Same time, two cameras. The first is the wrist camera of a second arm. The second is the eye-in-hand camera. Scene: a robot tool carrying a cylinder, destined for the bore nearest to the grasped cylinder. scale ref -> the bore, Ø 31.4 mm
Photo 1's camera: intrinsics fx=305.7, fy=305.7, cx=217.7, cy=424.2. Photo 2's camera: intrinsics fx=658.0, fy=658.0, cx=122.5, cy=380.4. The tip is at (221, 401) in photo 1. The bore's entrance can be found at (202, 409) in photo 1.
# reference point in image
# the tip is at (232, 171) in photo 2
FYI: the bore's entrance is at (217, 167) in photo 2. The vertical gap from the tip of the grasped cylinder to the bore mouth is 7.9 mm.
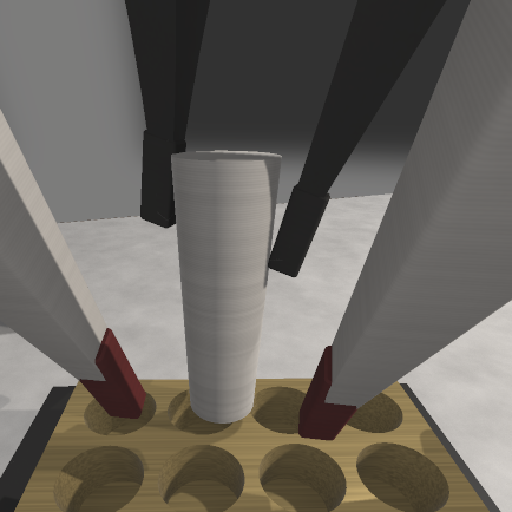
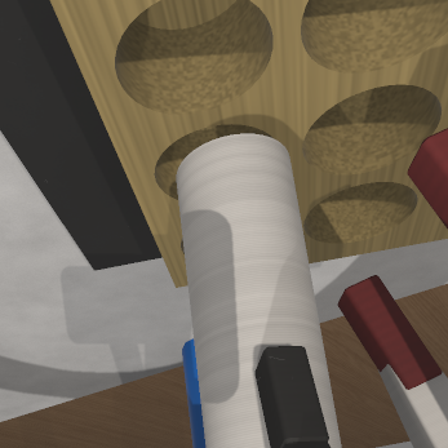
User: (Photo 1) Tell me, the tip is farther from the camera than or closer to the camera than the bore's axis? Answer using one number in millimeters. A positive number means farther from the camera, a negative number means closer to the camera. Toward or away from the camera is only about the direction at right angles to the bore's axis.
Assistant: -4
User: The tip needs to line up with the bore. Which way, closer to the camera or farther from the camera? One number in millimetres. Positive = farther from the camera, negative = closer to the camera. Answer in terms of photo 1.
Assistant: 4
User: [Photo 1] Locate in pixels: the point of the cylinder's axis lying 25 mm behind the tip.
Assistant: (222, 348)
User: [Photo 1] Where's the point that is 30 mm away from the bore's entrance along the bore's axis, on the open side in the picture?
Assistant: (200, 350)
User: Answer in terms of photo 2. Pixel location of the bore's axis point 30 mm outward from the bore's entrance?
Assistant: (231, 274)
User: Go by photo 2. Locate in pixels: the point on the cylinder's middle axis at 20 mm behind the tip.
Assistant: (243, 247)
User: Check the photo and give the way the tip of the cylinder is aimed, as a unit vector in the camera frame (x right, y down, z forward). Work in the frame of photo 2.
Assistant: [-0.07, -0.94, 0.32]
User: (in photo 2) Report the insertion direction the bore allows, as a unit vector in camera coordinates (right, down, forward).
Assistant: [-0.07, -0.94, 0.32]
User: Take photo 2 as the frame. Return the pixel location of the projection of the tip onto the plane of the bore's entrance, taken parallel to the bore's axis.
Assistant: (228, 143)
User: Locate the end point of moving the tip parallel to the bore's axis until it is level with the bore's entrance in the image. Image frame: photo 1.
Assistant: (221, 414)
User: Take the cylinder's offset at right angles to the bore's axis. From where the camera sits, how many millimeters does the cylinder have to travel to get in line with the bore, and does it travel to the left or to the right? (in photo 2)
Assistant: 4 mm, to the left
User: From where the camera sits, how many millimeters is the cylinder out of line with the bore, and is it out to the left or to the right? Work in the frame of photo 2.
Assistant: 4 mm, to the right
